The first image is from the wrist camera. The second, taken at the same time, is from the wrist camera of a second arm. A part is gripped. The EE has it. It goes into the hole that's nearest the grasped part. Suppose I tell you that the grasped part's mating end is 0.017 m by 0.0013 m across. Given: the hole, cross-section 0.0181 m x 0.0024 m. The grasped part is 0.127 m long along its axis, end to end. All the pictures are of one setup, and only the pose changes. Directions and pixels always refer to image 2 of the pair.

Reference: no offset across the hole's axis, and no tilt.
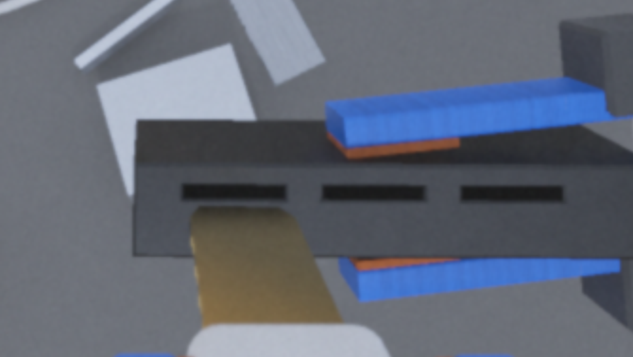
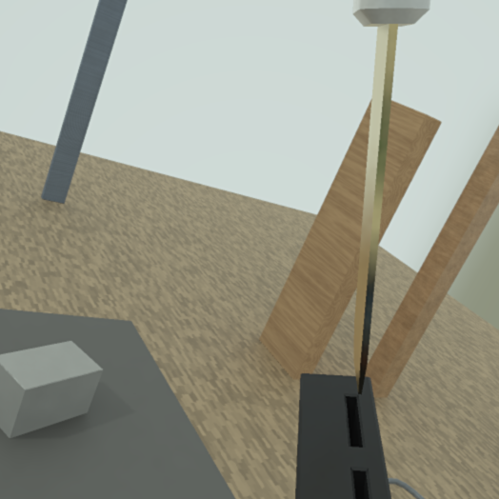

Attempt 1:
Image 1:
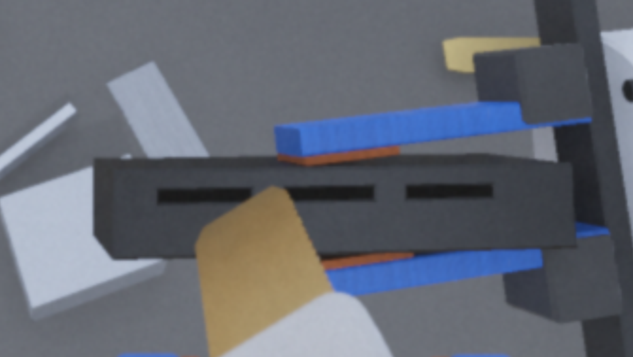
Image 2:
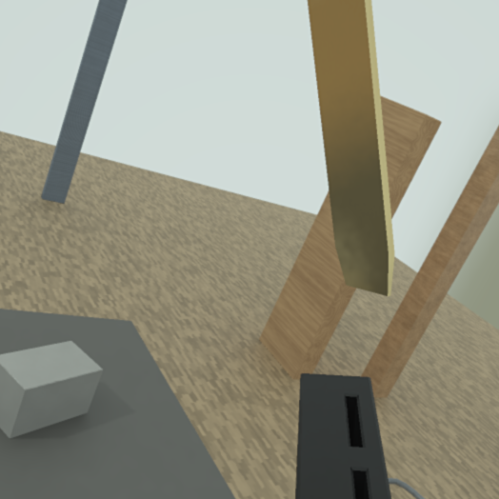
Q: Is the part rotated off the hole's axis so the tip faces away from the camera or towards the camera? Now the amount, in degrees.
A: Towards, 6.9°
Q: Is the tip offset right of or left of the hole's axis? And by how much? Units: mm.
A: Right, 0.5 mm
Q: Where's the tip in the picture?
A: (367, 290)
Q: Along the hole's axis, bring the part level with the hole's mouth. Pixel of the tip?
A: (356, 418)
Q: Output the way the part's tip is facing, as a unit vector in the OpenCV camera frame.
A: [0.14, 0.97, 0.22]

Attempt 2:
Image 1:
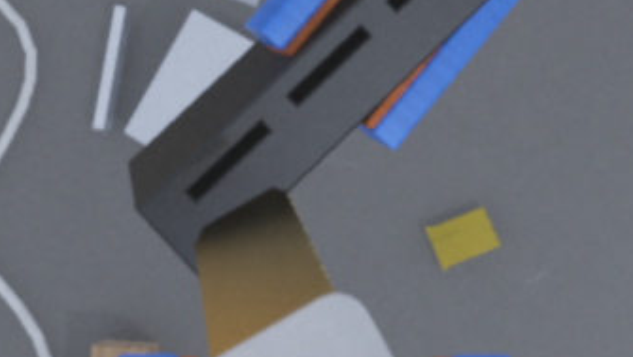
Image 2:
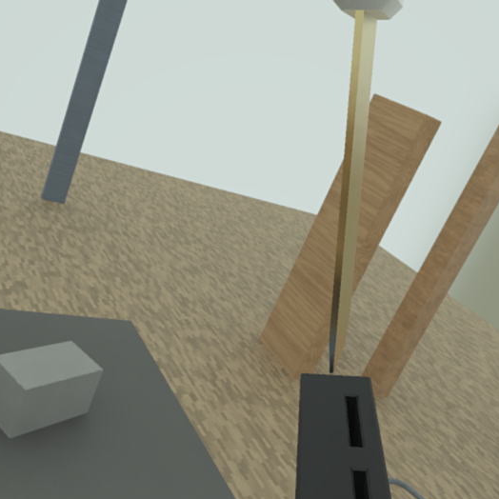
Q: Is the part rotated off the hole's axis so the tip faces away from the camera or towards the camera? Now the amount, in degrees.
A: Towards, 2.9°
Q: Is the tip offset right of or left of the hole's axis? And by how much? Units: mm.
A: Left, 4.4 mm
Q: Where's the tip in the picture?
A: (337, 358)
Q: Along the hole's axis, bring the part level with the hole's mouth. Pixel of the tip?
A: (334, 408)
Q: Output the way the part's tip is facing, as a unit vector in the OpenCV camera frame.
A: [-0.03, 0.95, 0.32]

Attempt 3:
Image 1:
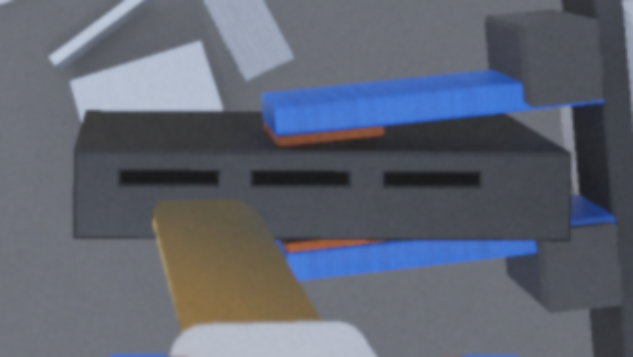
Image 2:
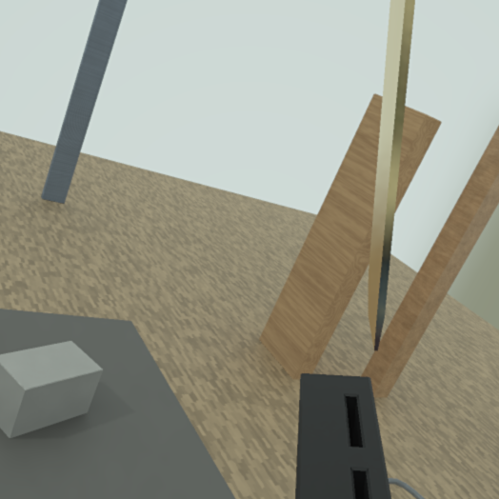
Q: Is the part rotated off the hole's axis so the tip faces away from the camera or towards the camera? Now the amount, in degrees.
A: Away, 4.0°
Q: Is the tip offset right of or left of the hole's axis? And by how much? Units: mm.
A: Right, 2.2 mm
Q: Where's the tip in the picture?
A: (372, 331)
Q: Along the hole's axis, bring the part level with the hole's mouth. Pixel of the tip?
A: (363, 432)
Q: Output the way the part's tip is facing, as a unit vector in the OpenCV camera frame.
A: [0.01, 0.90, 0.43]
